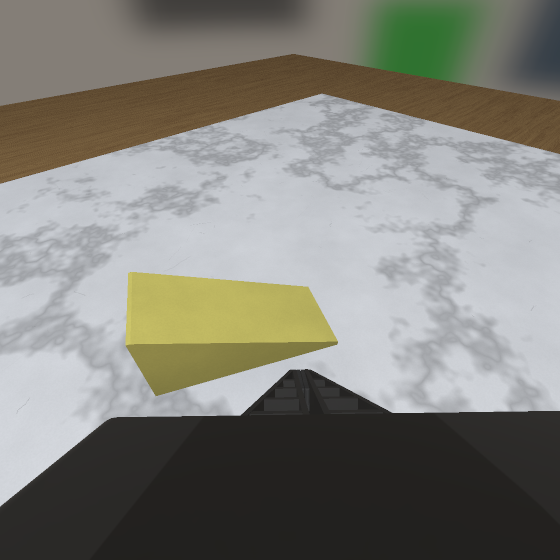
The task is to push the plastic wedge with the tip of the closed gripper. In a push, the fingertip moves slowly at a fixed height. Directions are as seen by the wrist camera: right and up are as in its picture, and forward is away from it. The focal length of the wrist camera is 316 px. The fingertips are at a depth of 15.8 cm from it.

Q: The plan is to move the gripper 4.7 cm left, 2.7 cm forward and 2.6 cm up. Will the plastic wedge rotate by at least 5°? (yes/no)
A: yes
